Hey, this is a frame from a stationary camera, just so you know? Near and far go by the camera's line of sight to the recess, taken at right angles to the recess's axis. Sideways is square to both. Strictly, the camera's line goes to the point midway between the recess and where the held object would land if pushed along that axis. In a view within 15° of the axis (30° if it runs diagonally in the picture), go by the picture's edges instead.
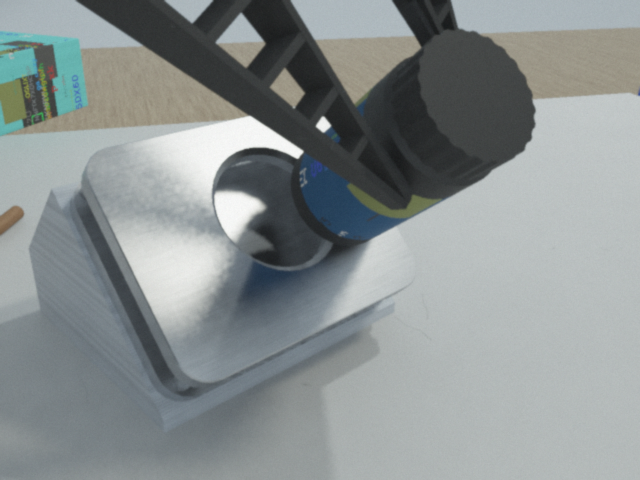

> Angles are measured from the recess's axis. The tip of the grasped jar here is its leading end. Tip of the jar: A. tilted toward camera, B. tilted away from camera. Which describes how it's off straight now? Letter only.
B
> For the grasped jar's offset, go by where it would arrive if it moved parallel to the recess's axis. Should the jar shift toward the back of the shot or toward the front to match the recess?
Toward the front
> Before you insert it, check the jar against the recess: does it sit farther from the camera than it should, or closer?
Farther
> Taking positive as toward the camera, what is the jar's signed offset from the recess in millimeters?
-20 mm
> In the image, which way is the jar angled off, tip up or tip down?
Tip up
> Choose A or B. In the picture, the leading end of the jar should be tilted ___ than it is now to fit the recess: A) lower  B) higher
A
